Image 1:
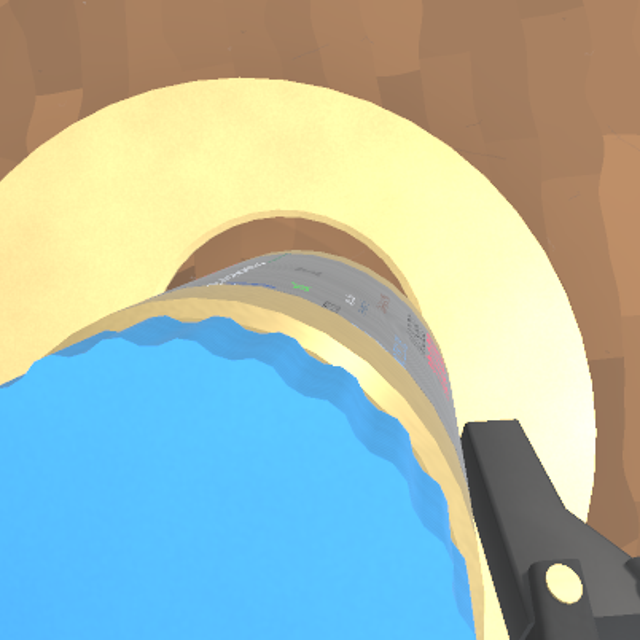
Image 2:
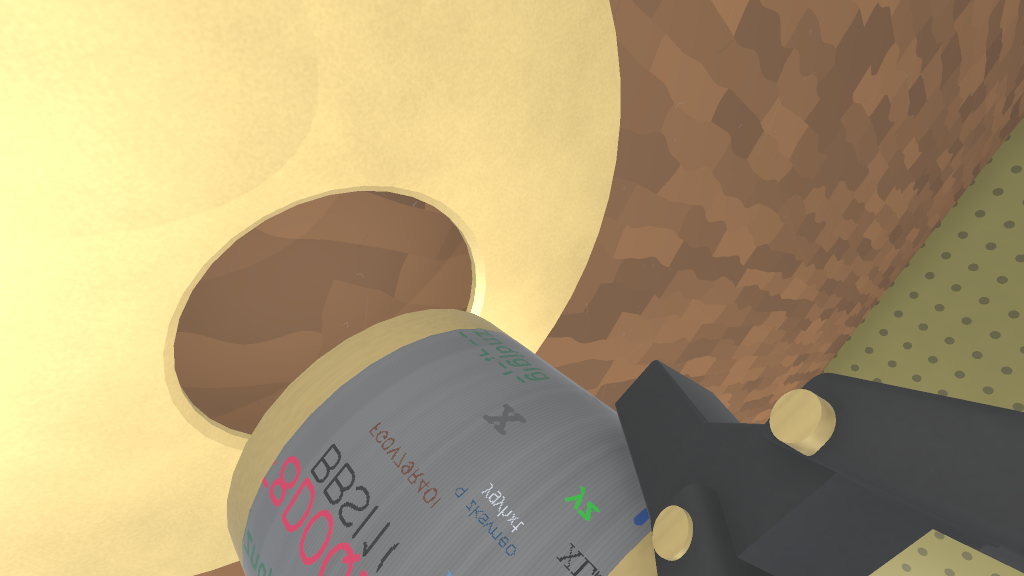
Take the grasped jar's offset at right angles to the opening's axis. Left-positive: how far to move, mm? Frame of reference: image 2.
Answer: -6 mm

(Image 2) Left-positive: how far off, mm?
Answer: 6 mm

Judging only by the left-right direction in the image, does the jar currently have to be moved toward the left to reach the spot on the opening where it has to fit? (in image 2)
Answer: No

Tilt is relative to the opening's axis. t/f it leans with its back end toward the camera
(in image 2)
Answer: true

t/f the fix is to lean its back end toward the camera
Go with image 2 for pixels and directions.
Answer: false

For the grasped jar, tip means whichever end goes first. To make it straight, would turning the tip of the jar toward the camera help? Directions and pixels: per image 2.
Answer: Yes

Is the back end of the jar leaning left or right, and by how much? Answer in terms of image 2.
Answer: Right, 6°

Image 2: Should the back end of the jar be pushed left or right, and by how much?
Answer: Left, 6°

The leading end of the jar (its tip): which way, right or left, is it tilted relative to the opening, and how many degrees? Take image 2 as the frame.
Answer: Left, 6°

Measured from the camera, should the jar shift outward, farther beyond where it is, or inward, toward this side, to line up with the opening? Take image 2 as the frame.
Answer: Inward

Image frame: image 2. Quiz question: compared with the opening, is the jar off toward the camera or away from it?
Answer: Away from it
